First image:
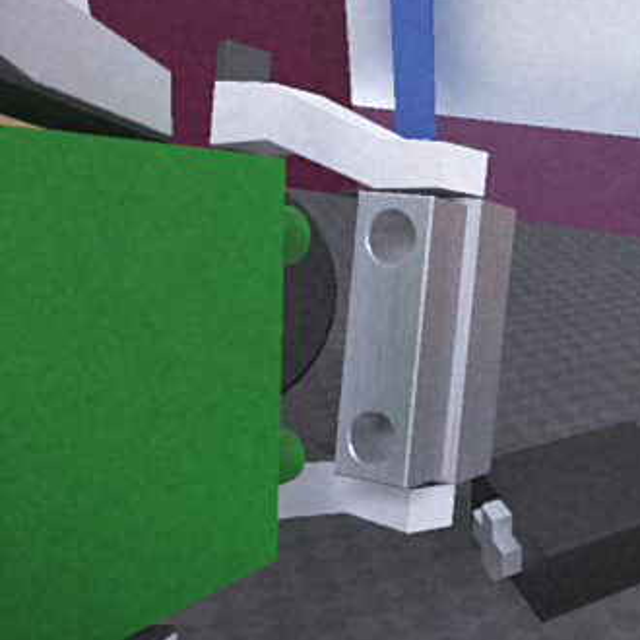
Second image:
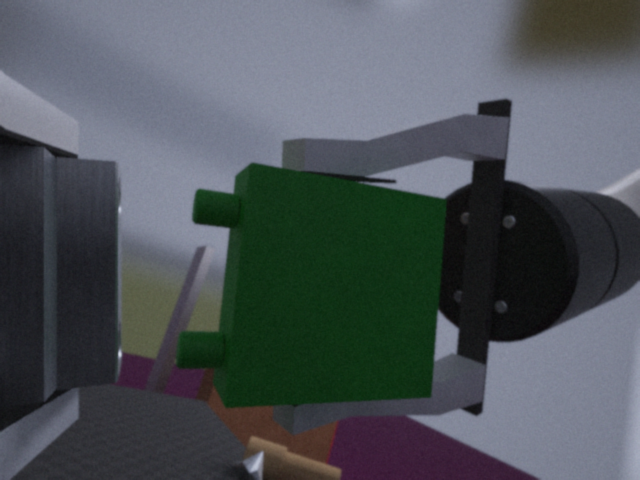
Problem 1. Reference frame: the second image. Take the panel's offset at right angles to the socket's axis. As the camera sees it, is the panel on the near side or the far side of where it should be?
the near side
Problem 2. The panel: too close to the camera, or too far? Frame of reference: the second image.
Too close
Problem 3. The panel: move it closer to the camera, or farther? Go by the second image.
Farther
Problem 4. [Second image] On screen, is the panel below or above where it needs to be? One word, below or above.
below
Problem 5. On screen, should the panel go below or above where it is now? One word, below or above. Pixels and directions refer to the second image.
above
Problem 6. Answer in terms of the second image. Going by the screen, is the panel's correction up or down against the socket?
The correction is up on the screen.
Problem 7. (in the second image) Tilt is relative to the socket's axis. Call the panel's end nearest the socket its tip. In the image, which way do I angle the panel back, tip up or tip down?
Tip down
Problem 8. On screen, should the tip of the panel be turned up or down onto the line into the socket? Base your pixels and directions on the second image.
down
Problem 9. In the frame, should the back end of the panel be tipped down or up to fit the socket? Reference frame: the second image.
up
